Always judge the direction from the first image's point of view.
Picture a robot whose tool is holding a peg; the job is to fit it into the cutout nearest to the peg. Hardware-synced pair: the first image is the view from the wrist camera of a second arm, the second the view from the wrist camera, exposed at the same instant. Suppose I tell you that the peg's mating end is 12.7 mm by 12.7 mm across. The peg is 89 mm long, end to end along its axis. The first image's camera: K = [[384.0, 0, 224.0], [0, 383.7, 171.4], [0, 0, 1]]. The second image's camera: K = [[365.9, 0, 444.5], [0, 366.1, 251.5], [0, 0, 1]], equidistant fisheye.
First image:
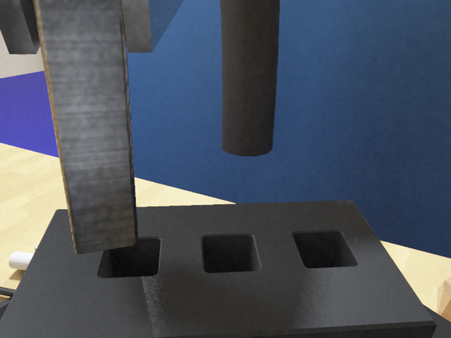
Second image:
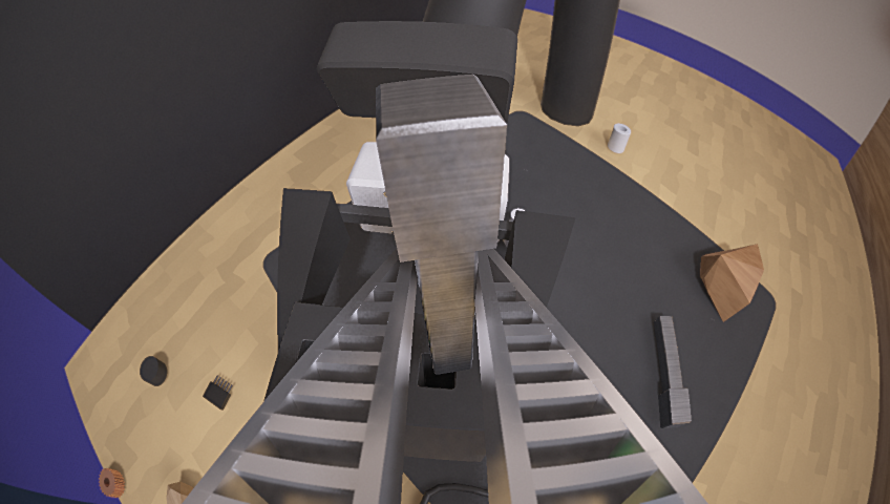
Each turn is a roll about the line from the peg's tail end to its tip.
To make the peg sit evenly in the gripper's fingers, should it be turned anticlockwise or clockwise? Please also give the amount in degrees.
clockwise, 9°
